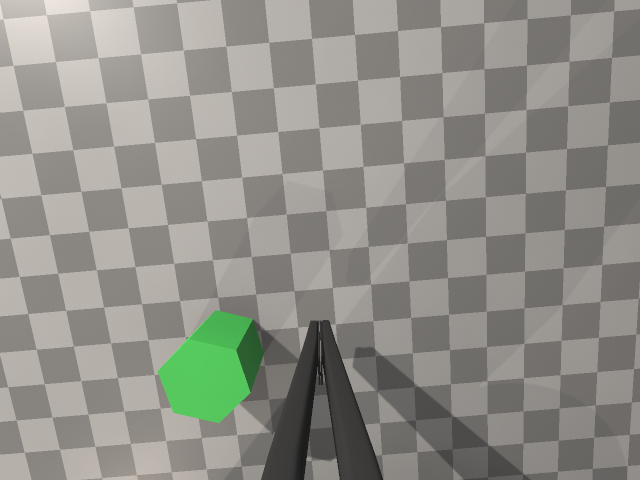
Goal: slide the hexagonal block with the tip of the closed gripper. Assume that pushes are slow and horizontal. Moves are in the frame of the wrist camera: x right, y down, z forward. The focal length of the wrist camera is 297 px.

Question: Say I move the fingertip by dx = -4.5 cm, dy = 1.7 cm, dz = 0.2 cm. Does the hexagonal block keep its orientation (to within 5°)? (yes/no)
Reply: no

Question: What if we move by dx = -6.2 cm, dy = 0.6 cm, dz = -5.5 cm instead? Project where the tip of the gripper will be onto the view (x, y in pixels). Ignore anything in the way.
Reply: [133, 400]

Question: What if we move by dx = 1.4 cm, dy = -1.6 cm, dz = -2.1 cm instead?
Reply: [350, 311]

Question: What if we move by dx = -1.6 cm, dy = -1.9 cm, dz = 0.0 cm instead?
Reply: [288, 296]
